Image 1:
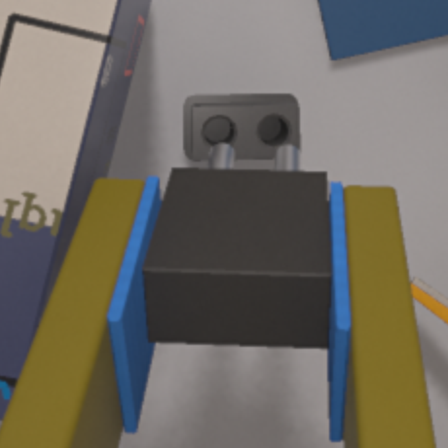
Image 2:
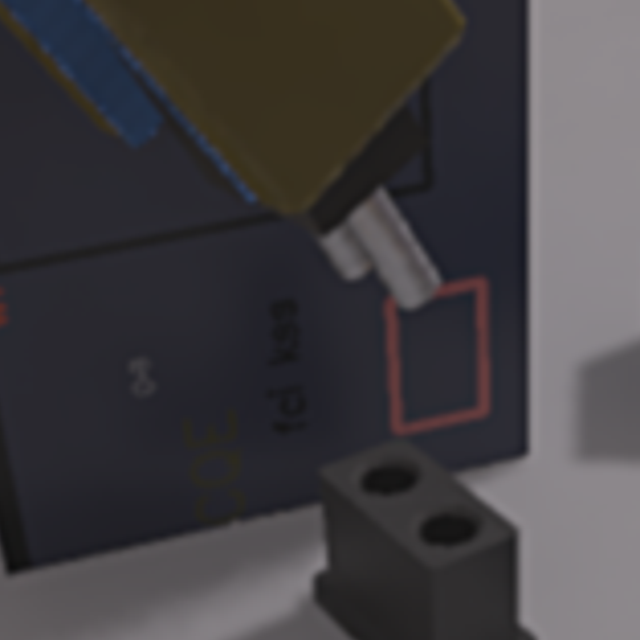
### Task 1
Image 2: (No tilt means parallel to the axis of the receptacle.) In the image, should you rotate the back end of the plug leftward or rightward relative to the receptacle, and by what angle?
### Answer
Rightward, 27°

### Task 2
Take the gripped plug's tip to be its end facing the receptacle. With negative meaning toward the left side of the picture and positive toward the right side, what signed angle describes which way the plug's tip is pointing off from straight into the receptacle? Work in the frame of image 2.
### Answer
+27°

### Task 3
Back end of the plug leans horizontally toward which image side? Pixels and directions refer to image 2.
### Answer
Left

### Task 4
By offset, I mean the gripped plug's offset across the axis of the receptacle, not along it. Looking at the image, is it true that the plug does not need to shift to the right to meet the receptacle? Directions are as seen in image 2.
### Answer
No

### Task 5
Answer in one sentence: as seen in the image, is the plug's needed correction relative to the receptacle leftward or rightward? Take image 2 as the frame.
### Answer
Its needed correction is rightward.

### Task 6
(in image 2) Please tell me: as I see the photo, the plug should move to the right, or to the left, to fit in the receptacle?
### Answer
To the right

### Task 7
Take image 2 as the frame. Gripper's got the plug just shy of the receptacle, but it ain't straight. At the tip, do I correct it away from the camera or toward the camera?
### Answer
Toward
